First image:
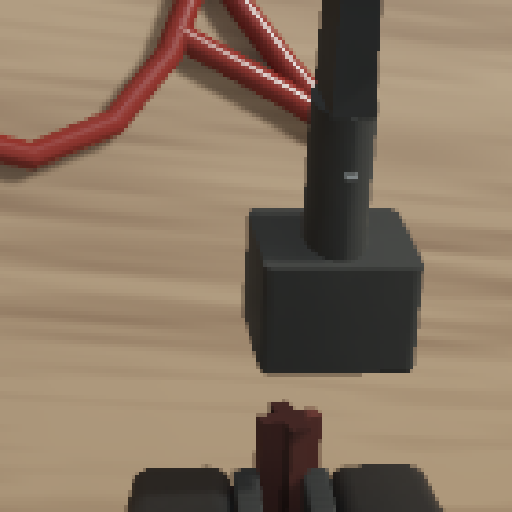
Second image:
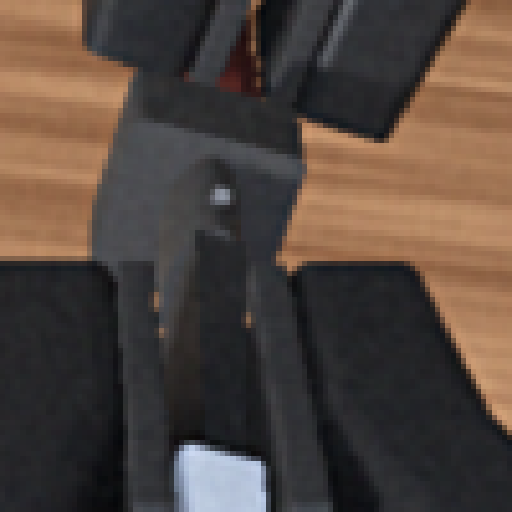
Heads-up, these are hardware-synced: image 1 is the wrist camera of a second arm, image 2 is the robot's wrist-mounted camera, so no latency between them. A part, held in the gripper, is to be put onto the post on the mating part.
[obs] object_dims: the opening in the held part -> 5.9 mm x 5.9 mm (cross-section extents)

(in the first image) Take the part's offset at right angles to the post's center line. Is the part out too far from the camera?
Yes

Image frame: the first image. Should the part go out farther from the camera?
No

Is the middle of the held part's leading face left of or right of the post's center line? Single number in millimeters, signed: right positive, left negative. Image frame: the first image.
2.8

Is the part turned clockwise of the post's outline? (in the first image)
Yes.

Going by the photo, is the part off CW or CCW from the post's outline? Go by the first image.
It's off 14.0° CW.

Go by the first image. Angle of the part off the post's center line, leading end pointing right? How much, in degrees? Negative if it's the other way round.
-0.9

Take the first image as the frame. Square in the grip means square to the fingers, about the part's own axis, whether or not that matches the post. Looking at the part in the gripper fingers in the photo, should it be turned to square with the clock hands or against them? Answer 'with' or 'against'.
against

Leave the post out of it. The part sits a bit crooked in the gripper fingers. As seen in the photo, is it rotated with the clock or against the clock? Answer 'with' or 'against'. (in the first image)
with
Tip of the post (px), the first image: (289, 415)
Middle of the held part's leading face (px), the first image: (325, 342)
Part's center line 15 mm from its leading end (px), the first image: (338, 176)
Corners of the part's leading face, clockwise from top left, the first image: (241, 310), (387, 310), (415, 375), (259, 376)
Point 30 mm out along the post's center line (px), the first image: (305, 82)
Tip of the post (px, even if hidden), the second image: (229, 130)
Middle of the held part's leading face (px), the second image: (194, 163)
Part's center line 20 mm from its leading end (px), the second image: (200, 283)
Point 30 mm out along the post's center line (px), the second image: (251, 306)
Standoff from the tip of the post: 6.7 mm
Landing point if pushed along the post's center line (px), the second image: (191, 128)
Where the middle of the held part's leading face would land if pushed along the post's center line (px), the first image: (321, 411)
